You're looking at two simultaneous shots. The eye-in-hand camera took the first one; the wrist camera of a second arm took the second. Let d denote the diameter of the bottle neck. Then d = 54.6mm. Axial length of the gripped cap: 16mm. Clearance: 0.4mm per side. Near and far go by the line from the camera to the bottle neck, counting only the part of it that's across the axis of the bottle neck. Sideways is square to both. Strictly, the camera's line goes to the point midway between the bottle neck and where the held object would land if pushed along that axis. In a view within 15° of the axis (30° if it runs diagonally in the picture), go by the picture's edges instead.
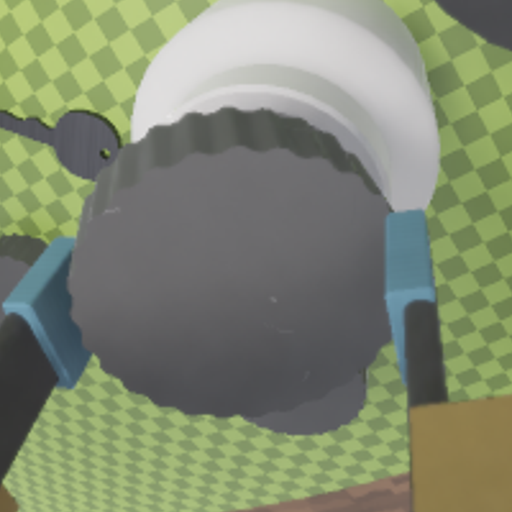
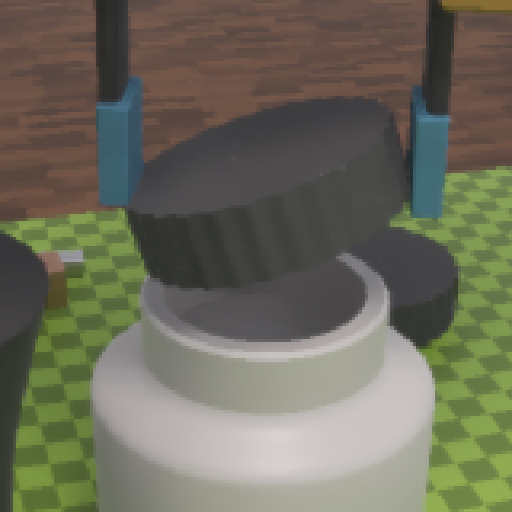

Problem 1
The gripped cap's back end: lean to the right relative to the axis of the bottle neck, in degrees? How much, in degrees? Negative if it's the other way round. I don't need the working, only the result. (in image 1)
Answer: 18
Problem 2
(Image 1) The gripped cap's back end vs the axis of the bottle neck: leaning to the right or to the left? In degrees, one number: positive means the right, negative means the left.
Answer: 18
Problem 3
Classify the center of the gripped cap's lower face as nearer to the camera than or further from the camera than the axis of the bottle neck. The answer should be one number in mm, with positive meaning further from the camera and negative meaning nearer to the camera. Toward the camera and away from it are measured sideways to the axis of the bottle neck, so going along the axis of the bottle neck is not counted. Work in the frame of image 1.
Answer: 1
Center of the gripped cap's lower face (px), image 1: [234, 252]
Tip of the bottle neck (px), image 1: [262, 207]
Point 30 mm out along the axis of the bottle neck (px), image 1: [232, 296]
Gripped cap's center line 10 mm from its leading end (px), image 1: [241, 284]
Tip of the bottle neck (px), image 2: [264, 289]
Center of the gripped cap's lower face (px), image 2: [277, 221]
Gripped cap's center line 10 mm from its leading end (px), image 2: [263, 178]
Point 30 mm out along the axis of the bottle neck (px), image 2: [267, 162]
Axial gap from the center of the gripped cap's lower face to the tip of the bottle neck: 17 mm
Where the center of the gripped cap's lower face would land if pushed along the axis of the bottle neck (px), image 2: [275, 290]
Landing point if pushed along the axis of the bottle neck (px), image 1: [251, 207]
